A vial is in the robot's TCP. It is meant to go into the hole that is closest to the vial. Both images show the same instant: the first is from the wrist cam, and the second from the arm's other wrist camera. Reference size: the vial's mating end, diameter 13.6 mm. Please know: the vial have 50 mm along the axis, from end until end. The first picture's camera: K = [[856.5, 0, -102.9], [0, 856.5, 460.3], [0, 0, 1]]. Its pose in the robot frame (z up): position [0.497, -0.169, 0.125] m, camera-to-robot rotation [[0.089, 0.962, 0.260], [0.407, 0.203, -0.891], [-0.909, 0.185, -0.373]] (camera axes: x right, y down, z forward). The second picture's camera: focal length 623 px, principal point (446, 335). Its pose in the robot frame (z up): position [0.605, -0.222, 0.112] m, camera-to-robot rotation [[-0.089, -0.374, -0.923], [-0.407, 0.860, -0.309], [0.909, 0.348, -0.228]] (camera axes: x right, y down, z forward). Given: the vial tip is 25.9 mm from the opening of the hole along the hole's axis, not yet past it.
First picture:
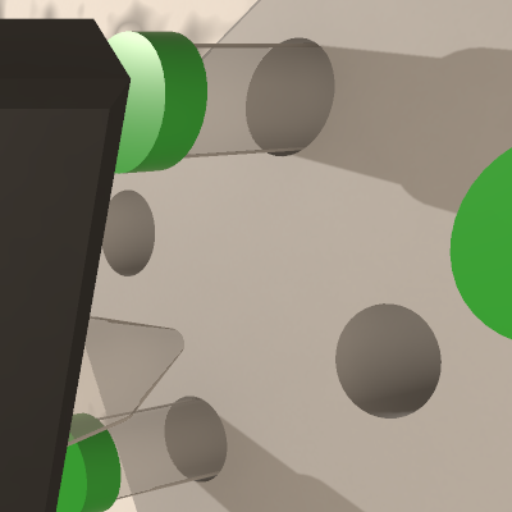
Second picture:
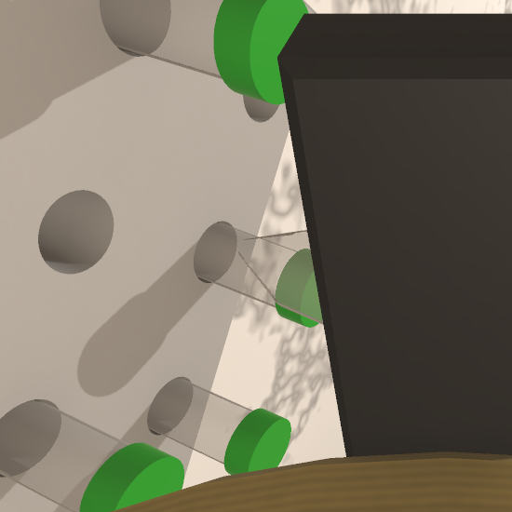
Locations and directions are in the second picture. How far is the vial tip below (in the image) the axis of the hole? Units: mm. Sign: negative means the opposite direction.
-8.0
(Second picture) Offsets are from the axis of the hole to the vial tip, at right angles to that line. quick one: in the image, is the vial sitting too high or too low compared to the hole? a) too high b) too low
a
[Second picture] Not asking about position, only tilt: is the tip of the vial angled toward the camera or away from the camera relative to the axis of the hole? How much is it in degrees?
Away, 10 degrees
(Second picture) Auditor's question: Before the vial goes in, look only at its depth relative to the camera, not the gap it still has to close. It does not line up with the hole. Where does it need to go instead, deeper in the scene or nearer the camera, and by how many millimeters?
Nearer the camera, 8.0 mm
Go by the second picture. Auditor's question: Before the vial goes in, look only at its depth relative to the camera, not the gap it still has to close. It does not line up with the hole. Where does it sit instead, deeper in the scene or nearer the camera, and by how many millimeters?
Deeper in the scene, 8.0 mm
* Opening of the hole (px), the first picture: (385, 361)
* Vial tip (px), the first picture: (174, 341)
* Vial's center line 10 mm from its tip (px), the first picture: (114, 365)
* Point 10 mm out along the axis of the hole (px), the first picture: (329, 373)
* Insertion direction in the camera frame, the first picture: [0.91, -0.18, 0.37]
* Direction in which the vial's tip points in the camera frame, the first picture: [0.85, -0.35, 0.39]
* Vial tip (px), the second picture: (245, 248)
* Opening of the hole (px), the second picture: (78, 232)
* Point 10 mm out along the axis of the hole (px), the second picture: (124, 251)
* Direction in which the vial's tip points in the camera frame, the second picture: [-0.85, -0.35, 0.39]
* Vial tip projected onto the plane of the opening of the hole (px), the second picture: (128, 203)
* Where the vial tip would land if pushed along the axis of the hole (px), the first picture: (321, 316)
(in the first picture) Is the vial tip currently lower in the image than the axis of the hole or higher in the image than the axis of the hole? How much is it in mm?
Higher, 7.5 mm
